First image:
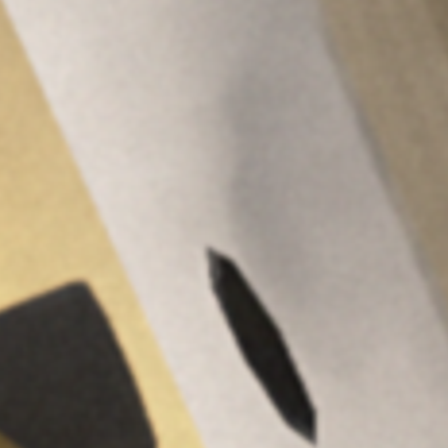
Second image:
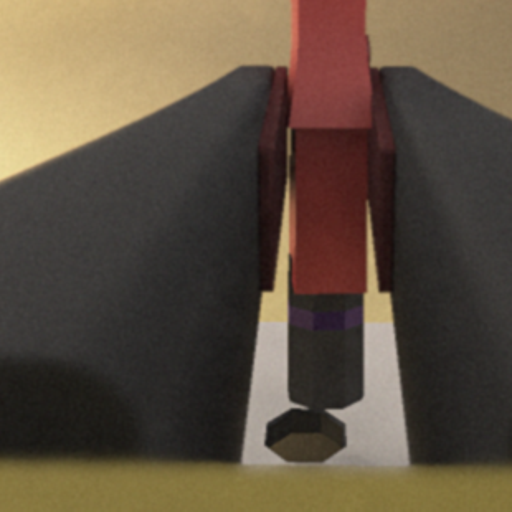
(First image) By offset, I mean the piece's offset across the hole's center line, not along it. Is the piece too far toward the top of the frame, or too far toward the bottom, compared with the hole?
Too far toward the top
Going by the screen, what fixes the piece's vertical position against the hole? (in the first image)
Bring it lower
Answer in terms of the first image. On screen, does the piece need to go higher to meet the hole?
No
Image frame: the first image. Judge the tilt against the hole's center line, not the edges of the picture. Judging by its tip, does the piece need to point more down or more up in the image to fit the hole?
up
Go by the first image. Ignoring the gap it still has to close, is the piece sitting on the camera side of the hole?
Yes
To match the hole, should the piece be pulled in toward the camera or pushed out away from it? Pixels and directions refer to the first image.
Pushed out
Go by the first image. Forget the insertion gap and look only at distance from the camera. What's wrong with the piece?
Too close to the camera.
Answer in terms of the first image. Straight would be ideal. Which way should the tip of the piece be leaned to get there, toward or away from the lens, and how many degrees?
Away from the lens, 13°
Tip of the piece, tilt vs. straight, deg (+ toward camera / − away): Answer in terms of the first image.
13°
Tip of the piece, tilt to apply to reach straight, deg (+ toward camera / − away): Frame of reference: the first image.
-13°
